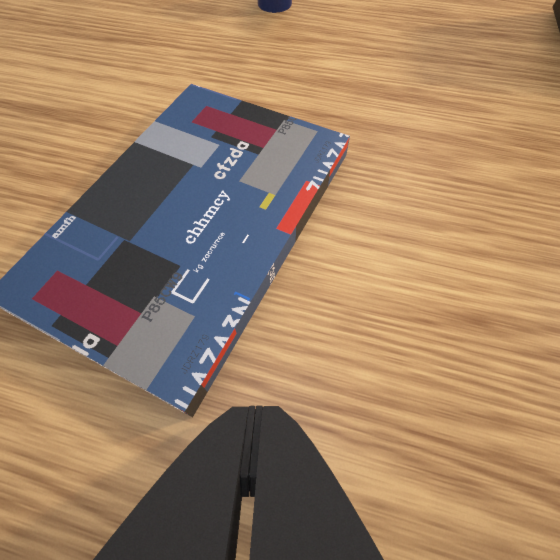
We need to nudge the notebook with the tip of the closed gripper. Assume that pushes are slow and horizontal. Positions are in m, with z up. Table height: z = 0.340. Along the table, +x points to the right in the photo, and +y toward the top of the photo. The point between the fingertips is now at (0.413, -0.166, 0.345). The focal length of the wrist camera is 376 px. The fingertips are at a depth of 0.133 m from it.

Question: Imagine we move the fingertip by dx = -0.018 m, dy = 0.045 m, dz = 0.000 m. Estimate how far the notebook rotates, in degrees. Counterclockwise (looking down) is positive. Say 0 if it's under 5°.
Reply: -12
